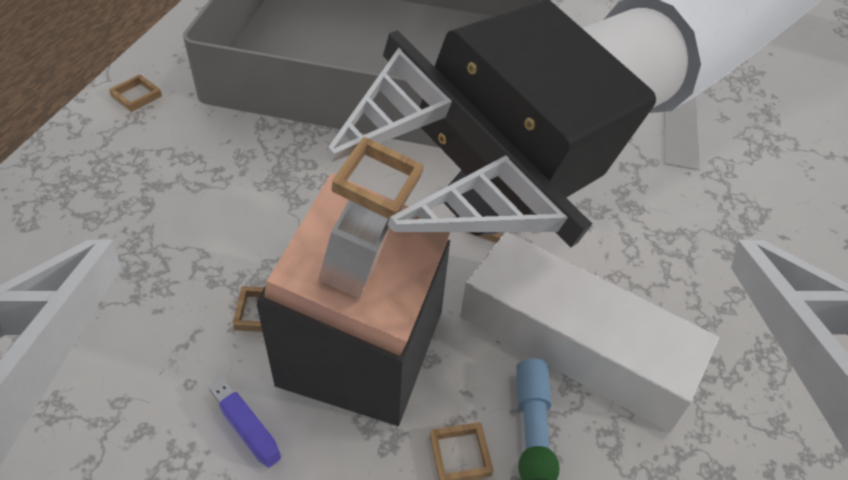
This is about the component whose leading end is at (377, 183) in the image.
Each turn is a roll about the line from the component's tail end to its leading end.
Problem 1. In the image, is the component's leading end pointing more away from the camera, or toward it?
Away
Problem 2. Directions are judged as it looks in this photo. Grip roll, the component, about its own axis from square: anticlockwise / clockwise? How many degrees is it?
Anticlockwise, 26 degrees
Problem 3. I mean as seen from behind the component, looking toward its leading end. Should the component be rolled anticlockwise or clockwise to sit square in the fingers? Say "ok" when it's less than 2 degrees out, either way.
Clockwise
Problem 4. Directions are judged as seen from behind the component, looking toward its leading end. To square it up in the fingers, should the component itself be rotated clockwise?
Yes
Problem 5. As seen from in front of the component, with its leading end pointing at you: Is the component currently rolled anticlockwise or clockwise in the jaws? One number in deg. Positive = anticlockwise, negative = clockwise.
-26
